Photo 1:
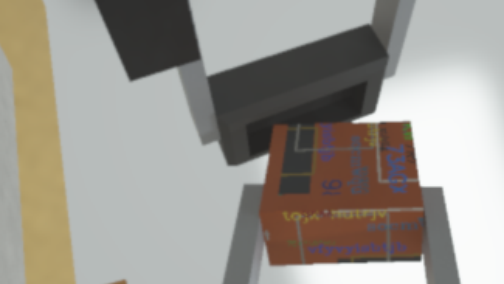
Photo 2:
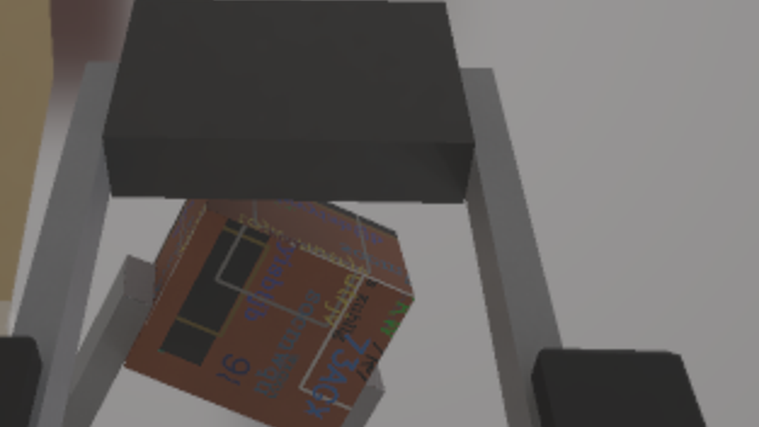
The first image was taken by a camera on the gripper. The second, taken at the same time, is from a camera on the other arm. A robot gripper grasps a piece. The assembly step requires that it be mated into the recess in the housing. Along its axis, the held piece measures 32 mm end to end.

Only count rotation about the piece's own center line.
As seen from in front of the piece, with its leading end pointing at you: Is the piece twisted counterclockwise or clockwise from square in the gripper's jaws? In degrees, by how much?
Clockwise, 3°

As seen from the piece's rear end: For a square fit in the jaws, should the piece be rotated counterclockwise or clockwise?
Clockwise

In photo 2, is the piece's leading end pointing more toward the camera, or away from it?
Toward

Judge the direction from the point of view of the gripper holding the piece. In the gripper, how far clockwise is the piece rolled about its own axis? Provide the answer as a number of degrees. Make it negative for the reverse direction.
-3
